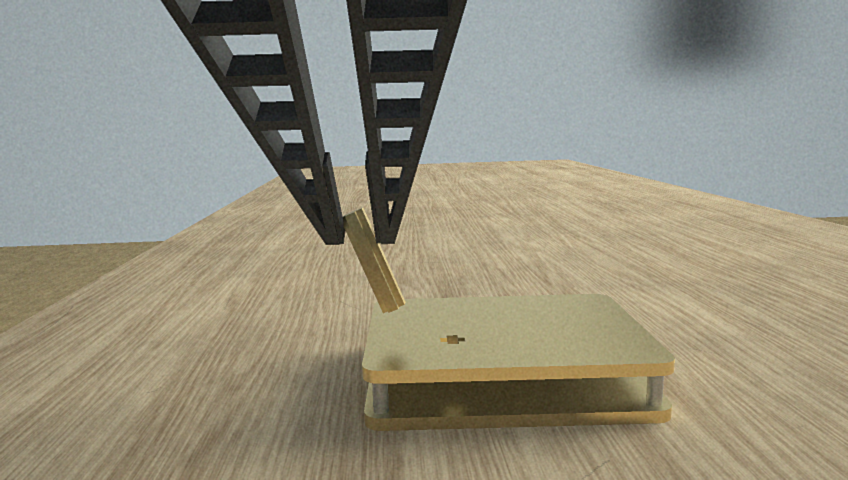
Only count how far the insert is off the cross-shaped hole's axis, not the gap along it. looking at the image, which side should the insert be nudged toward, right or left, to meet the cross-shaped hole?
right
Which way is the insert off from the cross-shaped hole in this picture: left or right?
left
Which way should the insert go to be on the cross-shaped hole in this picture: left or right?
right
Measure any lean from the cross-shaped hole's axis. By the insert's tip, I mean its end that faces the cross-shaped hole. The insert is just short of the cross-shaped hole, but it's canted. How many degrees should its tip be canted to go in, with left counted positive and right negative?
+21.7°
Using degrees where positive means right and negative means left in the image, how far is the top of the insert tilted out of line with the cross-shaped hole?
-21.7°
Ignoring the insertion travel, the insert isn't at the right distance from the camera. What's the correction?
Bring it closer to the camera.
